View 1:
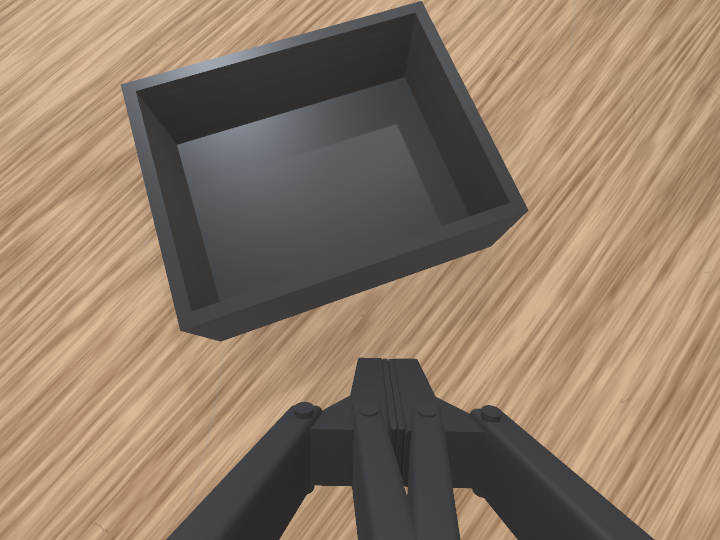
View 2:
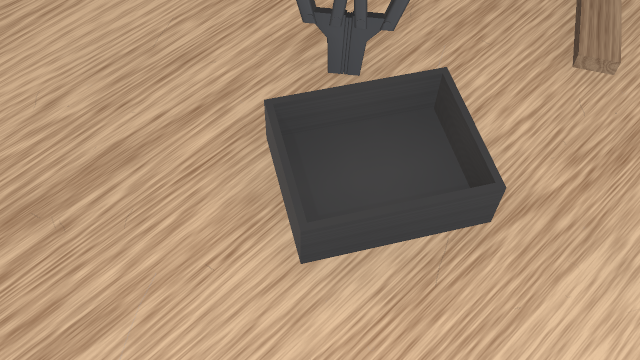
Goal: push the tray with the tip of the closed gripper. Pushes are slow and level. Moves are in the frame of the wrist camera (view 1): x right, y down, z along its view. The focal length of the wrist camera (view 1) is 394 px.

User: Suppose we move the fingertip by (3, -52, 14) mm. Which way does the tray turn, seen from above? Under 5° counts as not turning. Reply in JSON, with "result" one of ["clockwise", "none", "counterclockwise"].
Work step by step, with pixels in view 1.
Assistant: The push goes from (386, 380) to (393, 222).
In view 1, it goes mostly up.
The center of mass is at (321, 178).
The push's line passes right of the center of mass.
Pushing up, right of the center of mass, turns it counterclockwise.
Answer: {"result": "counterclockwise"}

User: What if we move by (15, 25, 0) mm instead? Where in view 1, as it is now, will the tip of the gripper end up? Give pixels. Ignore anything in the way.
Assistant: (435, 460)
